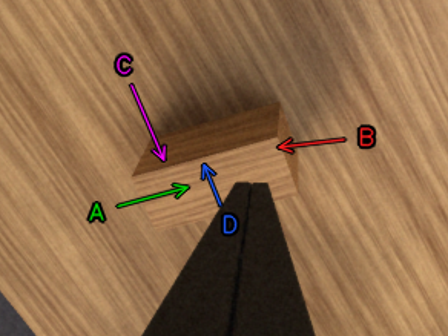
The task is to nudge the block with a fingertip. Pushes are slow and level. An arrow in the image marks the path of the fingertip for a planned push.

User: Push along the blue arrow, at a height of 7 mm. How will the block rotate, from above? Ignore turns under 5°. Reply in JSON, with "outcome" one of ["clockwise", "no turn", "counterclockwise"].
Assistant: {"outcome": "clockwise"}
